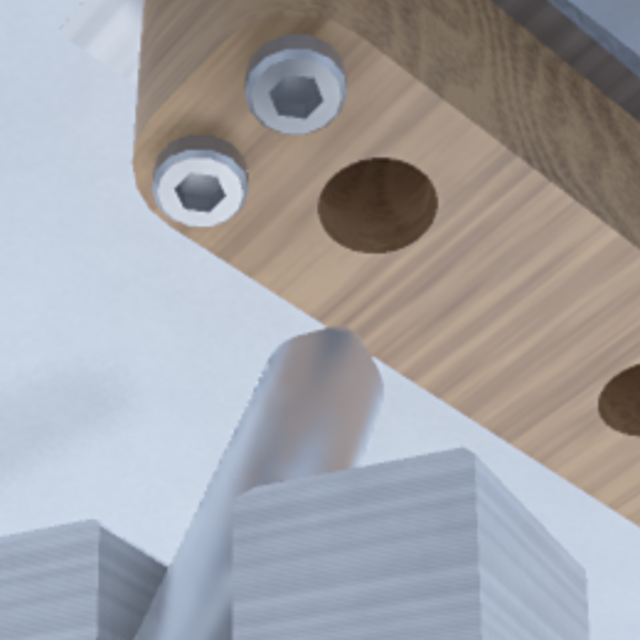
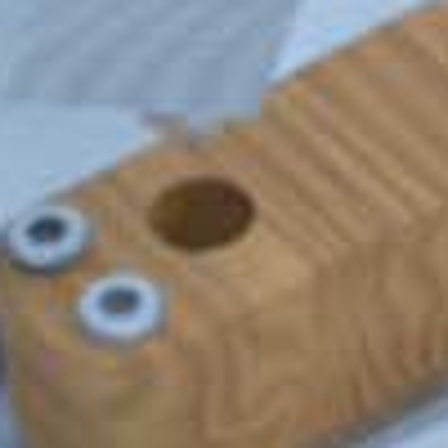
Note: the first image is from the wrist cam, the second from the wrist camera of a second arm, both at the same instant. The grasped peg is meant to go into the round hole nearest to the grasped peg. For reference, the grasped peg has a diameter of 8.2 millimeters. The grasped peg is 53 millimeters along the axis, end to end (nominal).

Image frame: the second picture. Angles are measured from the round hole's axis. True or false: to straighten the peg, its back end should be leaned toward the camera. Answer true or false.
false
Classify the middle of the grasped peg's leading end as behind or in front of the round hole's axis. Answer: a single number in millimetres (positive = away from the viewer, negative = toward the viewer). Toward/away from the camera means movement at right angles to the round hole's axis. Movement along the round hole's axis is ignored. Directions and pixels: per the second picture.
-3
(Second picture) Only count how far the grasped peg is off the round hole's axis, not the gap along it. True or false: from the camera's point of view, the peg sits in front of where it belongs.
True
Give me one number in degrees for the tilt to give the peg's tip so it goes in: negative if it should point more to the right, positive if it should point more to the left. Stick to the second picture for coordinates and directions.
+16°
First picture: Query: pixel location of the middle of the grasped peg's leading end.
(339, 349)
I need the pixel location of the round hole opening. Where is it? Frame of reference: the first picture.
(377, 207)
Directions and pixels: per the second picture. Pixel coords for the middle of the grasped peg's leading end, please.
(201, 123)
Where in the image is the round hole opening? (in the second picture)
(201, 214)
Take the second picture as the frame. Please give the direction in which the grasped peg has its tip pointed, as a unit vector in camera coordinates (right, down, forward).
[0.37, 0.56, 0.74]
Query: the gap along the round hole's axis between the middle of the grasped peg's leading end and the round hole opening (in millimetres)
12 mm
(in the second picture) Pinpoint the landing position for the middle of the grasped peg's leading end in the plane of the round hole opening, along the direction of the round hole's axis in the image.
(214, 243)
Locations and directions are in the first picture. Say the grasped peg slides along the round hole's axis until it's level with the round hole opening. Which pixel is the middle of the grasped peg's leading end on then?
(335, 227)
